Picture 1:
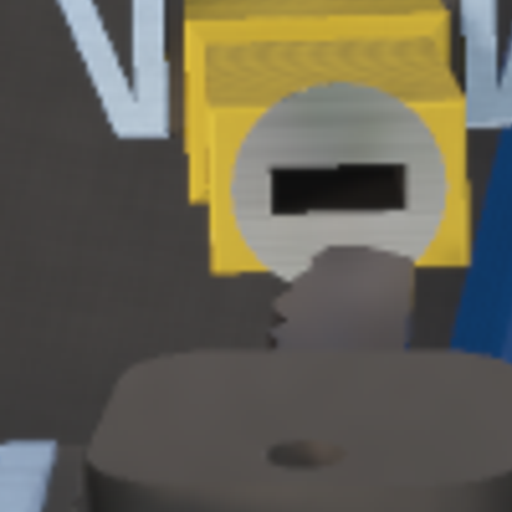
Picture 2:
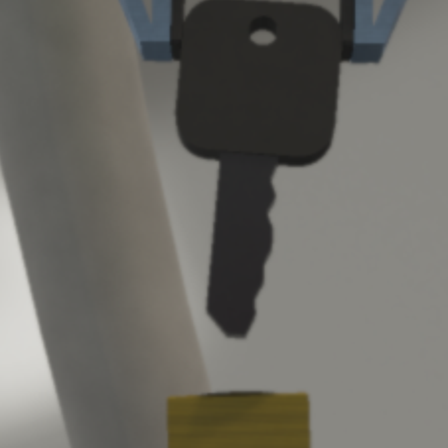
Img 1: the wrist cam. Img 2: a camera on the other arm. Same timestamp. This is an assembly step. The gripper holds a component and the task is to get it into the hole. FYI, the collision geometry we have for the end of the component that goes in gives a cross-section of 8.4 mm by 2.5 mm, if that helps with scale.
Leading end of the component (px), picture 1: [348, 265]
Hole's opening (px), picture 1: [339, 188]
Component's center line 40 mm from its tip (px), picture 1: [307, 481]
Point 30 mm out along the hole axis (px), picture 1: [371, 312]
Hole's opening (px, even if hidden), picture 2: [237, 401]
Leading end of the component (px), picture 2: [236, 336]
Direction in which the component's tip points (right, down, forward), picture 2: [-0.09, 0.99, -0.10]
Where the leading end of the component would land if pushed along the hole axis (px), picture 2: [237, 405]
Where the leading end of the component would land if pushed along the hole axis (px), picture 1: [340, 230]

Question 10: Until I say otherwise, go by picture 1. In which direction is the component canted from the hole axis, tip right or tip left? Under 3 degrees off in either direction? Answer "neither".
Right

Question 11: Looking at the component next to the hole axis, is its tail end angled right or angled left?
Left

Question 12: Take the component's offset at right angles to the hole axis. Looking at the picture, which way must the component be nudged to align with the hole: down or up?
Up

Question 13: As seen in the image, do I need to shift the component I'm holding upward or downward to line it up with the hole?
upward

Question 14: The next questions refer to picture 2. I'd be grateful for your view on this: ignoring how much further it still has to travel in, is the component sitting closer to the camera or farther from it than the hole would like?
farther

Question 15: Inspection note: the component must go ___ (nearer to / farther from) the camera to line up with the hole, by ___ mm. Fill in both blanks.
Nearer to, 2.9 mm
